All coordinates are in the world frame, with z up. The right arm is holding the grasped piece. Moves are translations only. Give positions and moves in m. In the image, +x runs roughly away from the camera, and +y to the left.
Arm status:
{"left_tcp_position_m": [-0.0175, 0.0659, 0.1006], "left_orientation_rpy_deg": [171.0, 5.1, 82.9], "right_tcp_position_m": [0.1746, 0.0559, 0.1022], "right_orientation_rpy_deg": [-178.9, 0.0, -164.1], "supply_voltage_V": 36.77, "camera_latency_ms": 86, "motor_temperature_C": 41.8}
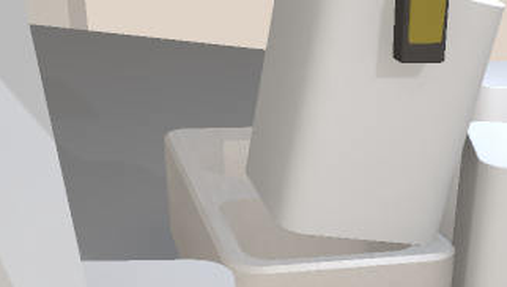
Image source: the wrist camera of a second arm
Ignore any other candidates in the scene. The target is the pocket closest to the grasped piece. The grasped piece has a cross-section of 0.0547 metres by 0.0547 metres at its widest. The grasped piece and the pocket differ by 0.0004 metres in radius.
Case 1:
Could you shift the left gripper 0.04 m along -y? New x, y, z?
[-0.0175, 0.0259, 0.1006]
